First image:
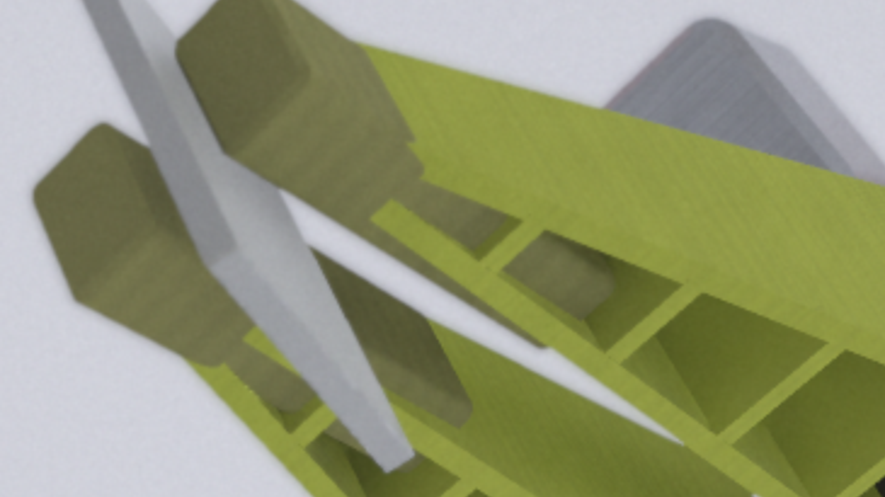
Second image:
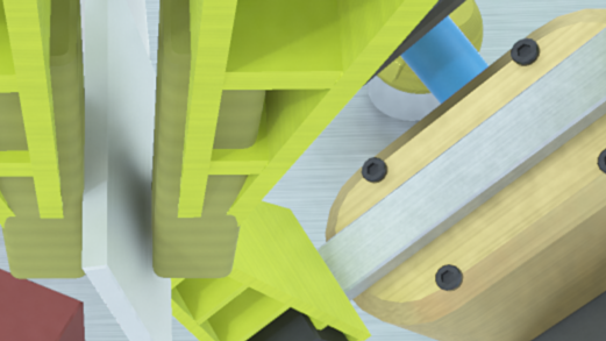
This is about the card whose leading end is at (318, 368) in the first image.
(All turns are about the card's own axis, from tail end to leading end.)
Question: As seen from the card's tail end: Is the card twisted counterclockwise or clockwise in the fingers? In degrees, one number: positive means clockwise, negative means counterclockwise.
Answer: -14.9
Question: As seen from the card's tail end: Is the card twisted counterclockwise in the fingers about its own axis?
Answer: Yes
